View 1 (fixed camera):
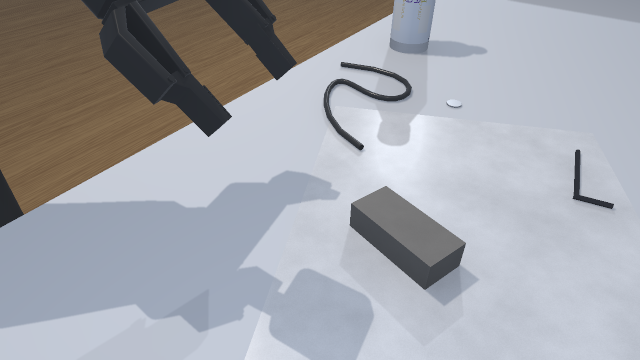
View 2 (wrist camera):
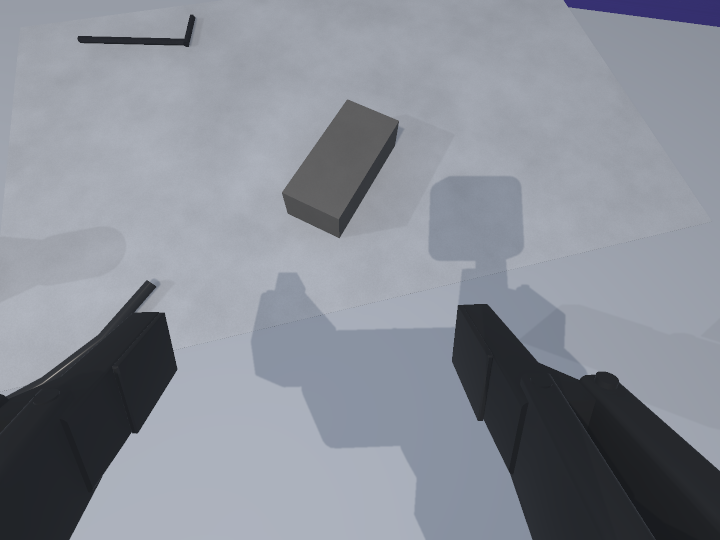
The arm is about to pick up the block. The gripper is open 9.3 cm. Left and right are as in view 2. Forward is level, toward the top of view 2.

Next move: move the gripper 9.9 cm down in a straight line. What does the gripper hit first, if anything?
The table
